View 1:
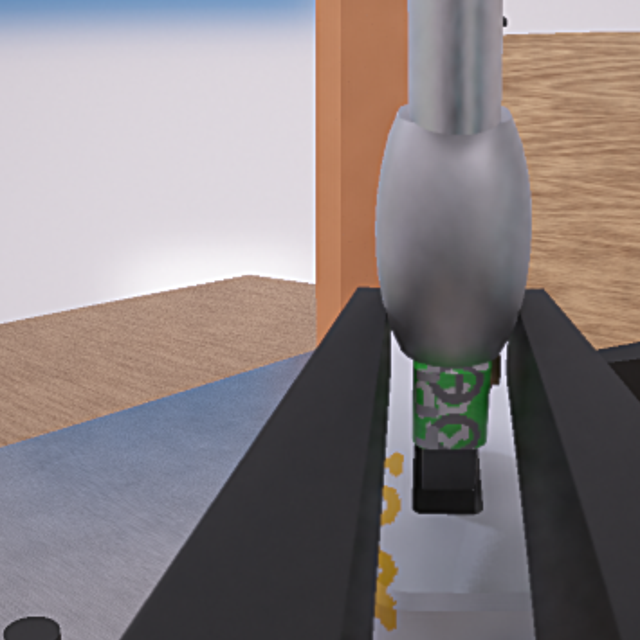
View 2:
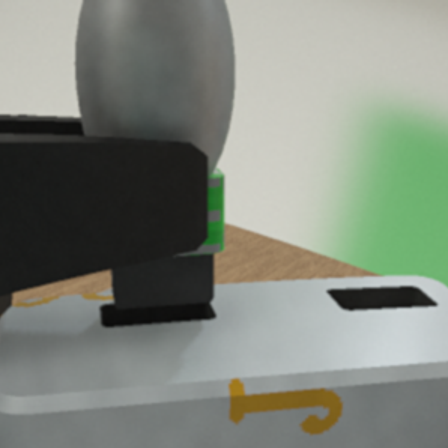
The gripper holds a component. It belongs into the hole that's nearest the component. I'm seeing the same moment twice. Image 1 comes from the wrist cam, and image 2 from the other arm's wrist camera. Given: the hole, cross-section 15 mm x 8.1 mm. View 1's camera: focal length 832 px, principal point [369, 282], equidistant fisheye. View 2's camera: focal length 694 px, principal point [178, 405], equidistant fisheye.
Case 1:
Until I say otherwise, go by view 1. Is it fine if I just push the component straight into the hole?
No. Move the component 1 mm nearer to the camera. Then guide it straight in.
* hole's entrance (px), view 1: [446, 475]
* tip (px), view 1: [446, 459]
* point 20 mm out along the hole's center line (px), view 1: [451, 333]
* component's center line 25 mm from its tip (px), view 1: [452, 274]
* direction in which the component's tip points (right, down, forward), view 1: [0.02, 0.92, 0.39]
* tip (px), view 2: [161, 297]
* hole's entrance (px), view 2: [156, 311]
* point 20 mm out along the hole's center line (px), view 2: [151, 166]
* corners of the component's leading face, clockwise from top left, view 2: [114, 293], [203, 286], [211, 302], [117, 309]
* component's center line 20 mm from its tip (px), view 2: [157, 150]
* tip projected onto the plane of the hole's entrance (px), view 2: [162, 310]
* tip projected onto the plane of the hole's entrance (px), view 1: [446, 472]
